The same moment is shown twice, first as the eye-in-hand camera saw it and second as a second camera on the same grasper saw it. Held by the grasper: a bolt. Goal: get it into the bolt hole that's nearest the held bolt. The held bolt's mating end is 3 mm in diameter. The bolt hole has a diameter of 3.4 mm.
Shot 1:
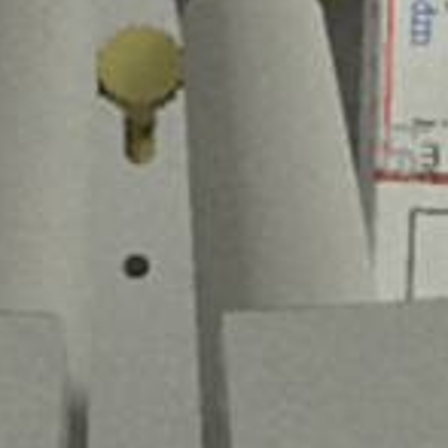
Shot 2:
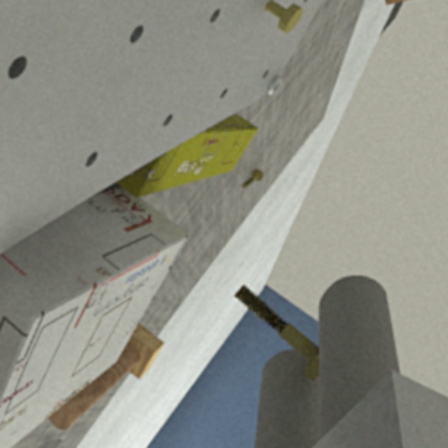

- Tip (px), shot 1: (139, 151)
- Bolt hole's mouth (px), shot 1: (136, 266)
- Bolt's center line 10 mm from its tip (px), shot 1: (140, 109)
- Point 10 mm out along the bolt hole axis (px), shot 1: (131, 235)
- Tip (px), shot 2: (239, 290)
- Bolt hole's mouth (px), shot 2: (91, 159)
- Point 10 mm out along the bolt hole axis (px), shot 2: (131, 189)
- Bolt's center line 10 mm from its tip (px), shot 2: (283, 328)
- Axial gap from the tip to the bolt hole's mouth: 36.3 mm
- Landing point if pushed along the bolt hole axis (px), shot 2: (80, 171)
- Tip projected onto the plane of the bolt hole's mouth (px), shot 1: (154, 282)
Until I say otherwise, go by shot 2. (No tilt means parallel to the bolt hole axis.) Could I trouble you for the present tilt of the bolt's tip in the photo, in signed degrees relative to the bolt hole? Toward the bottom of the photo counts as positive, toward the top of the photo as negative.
-5°
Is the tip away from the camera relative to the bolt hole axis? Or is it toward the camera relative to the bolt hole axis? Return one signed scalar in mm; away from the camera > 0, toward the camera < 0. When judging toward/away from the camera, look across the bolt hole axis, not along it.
-0.7
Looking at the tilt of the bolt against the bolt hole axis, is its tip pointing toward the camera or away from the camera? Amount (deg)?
3° away
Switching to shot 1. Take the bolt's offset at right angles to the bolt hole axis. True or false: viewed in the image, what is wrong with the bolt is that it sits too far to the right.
True
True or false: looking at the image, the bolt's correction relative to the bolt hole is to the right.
False
